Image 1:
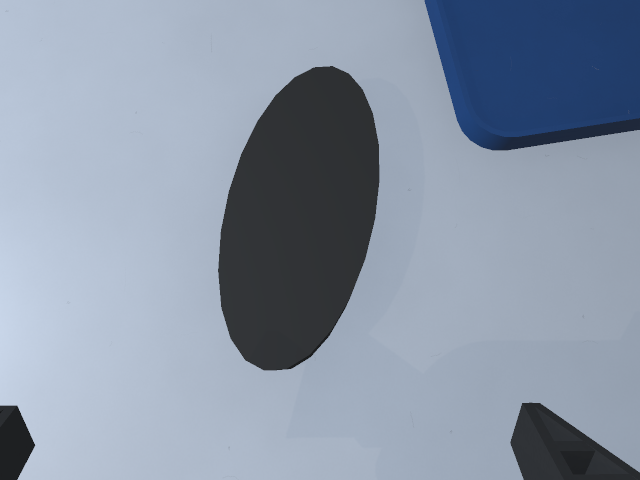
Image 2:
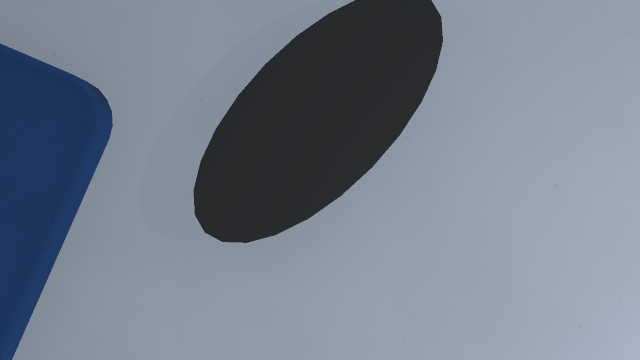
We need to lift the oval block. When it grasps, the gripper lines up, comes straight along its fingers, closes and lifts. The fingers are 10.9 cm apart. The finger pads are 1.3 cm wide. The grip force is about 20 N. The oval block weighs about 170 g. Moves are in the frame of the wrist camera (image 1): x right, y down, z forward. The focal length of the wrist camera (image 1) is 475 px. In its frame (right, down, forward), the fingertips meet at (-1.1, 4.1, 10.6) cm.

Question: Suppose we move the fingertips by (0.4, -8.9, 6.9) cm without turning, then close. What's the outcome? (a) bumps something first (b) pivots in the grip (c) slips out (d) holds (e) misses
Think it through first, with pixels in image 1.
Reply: Open fingertips: (153, 110) and (449, 110)
Their height above the table: 5.4 cm
Way in: clear.
Between the pads: nothing. They close 2.3 cm to the side of it.
Answer: e

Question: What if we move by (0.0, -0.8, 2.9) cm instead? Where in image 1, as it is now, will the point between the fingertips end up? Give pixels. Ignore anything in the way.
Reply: (282, 358)

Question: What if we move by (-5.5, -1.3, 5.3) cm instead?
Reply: (122, 324)
